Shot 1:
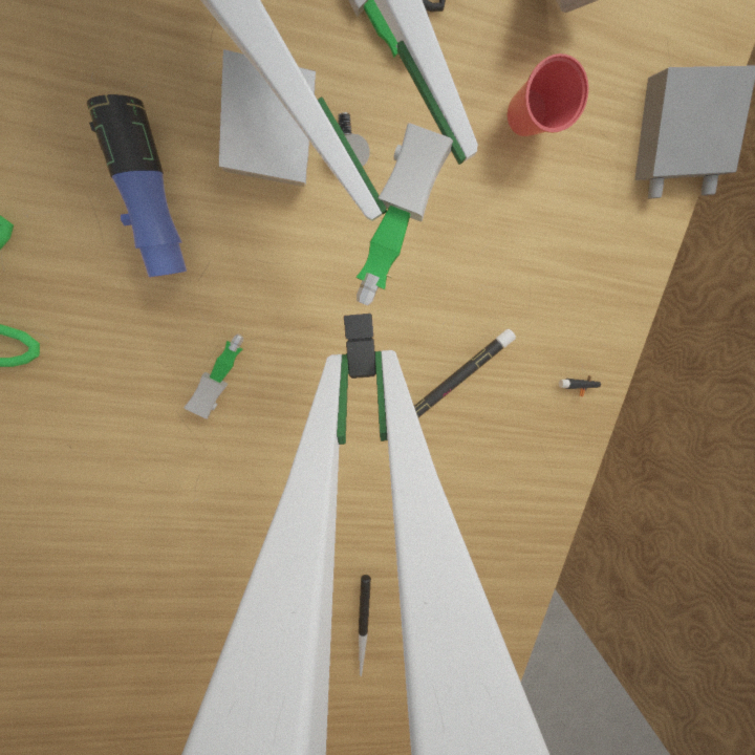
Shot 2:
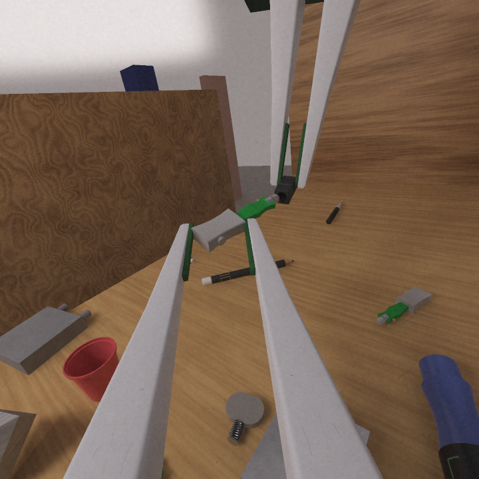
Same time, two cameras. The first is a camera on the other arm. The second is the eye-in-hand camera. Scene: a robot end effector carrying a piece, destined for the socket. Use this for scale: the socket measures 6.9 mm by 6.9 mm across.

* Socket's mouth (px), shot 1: [358, 314]
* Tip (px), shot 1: [362, 303]
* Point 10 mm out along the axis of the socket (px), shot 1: [355, 287]
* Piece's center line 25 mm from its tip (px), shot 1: [388, 240]
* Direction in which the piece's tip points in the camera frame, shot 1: [-0.38, 0.91, 0.12]
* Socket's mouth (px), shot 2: [281, 197]
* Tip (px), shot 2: [277, 197]
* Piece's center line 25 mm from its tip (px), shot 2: [250, 212]
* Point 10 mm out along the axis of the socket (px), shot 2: [277, 204]
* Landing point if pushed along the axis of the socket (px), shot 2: [278, 194]
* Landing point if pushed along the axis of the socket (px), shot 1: [363, 313]
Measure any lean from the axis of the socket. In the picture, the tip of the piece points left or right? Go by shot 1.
left
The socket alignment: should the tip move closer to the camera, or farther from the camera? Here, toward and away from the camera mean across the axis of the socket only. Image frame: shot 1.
Farther
